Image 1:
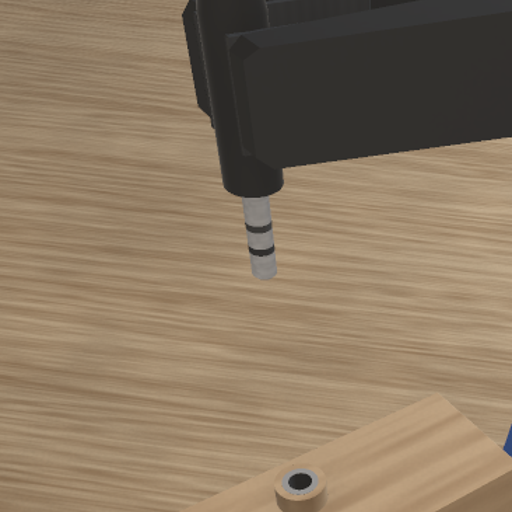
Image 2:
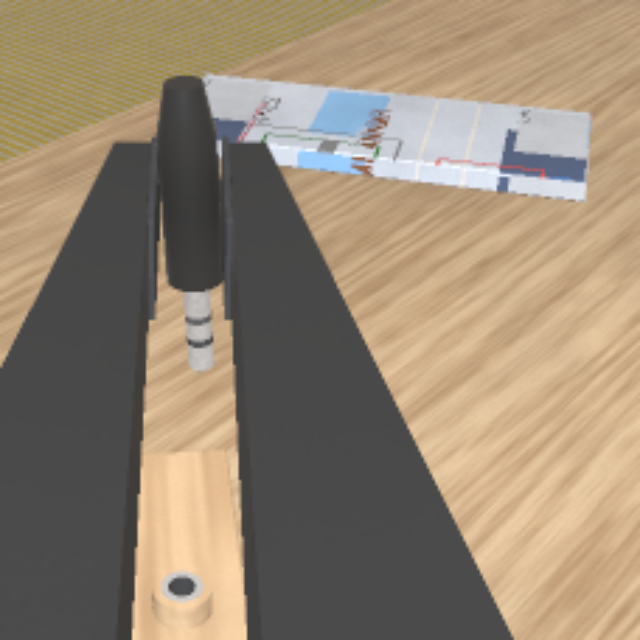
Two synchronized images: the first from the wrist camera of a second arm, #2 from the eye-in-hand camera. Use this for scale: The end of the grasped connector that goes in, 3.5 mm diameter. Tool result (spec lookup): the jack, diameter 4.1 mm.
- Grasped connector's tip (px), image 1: x=264, y=275
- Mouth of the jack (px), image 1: x=300, y=481
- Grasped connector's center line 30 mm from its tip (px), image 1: x=237, y=51
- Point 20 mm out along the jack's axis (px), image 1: x=288, y=392
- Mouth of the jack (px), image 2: x=182, y=586
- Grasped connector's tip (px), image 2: x=201, y=366
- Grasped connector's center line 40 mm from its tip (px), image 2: x=183, y=94
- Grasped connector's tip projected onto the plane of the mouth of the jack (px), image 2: x=203, y=586
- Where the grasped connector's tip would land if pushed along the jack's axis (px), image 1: x=291, y=470

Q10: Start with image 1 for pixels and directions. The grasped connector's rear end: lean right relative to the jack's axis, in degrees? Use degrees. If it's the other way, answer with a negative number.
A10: 1

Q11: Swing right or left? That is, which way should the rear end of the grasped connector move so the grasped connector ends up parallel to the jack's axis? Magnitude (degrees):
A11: Left, 1 deg

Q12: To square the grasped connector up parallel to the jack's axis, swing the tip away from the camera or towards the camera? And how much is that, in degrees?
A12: Towards, 3 deg

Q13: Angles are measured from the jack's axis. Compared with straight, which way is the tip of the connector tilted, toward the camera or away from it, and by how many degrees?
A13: Away from the camera, 3°

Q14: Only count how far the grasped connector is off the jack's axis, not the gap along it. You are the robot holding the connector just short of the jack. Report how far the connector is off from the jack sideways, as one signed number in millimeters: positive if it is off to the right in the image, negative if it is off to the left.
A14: -1.1 mm

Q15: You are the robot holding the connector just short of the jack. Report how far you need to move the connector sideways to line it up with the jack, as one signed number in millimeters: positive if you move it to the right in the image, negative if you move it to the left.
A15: +1.1 mm

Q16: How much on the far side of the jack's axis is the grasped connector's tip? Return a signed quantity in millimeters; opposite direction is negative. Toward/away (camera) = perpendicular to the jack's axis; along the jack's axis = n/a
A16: 3.0
